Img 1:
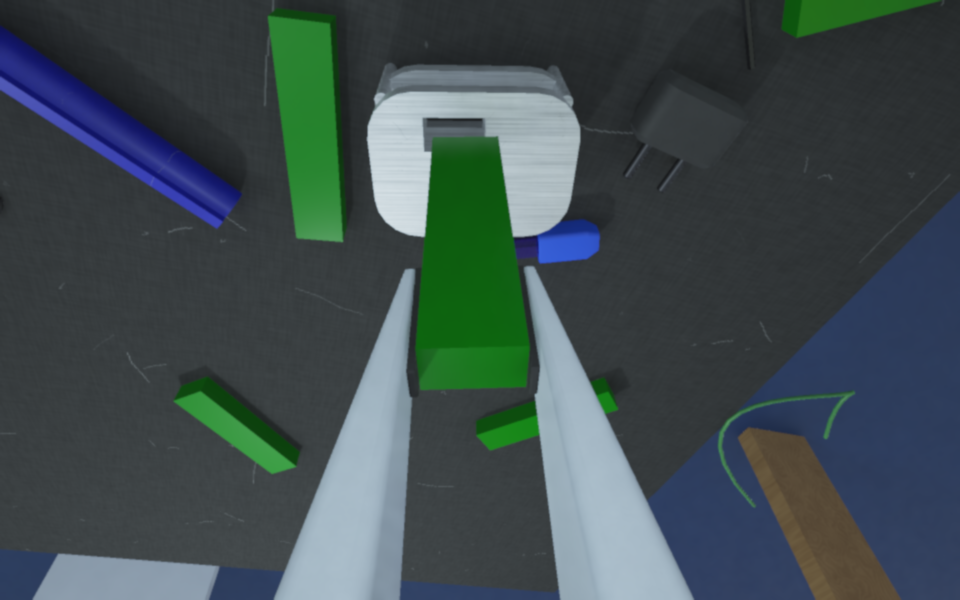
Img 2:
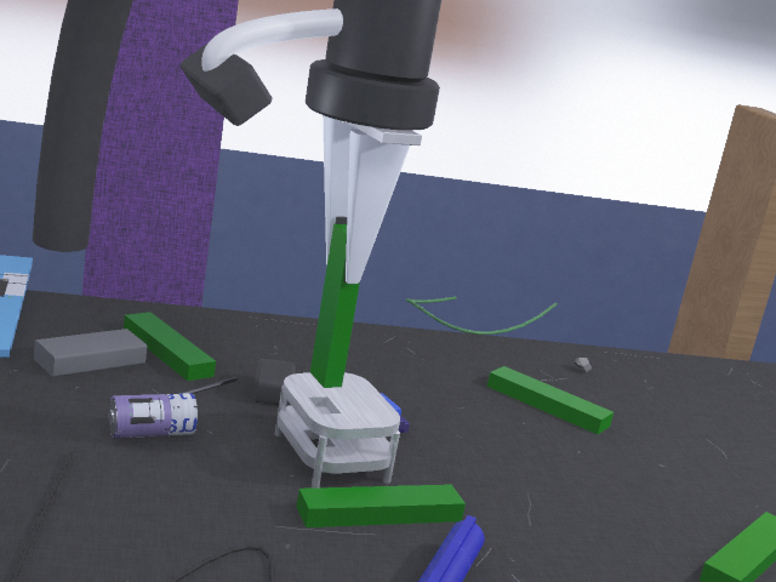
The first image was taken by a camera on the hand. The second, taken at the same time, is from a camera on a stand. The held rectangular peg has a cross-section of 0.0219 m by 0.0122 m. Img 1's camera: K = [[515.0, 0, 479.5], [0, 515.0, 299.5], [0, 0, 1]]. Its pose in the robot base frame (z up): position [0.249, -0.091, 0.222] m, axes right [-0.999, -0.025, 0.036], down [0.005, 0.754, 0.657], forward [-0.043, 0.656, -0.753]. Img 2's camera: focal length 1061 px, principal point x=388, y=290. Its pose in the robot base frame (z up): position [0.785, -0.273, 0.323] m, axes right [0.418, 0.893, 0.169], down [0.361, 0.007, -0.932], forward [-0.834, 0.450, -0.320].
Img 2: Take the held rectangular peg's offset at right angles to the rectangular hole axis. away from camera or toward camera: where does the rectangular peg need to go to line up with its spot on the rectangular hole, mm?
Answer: toward camera, 3.4 mm
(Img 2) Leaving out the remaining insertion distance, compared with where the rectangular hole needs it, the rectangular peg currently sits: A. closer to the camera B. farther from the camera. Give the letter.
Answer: B
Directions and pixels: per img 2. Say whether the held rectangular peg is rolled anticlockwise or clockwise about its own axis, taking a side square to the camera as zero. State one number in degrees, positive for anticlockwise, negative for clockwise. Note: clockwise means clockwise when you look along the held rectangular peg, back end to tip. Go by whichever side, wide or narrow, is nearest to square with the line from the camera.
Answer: 27
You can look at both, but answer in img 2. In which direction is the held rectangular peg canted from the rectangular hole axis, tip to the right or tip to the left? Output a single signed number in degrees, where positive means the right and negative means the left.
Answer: 0
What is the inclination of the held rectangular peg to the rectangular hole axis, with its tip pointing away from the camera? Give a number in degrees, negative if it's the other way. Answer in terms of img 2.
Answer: 0
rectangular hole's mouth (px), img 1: x=454, y=135
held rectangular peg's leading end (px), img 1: x=465, y=153
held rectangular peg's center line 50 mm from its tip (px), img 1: x=468, y=236
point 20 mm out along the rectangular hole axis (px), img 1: x=454, y=160
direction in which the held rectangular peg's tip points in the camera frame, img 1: [-0.04, -0.66, 0.75]
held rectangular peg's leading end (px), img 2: x=325, y=379
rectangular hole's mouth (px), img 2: x=324, y=405
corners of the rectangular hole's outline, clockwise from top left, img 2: x=308, y=397, x=327, y=396, x=341, y=413, x=321, y=414
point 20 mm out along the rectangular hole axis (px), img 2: x=329, y=375
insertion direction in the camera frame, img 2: [-0.17, 0.93, 0.32]
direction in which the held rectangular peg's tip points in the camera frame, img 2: [-0.17, 0.93, 0.32]
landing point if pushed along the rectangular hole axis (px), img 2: x=322, y=402
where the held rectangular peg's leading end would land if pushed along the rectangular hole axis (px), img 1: x=465, y=135
